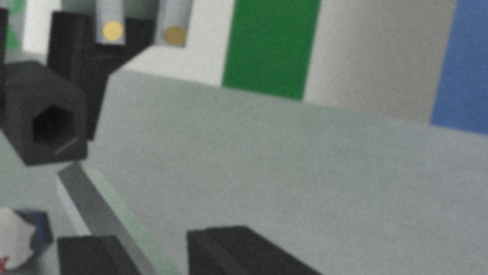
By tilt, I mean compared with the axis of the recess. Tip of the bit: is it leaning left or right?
Right.
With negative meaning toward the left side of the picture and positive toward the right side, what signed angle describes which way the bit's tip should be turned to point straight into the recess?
-8°
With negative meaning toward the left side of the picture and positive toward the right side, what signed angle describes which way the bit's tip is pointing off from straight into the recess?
+8°
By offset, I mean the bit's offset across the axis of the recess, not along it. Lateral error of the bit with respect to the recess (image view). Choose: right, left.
Right
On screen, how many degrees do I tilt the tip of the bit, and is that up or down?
4°, up
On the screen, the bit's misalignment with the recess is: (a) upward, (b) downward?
(b) downward
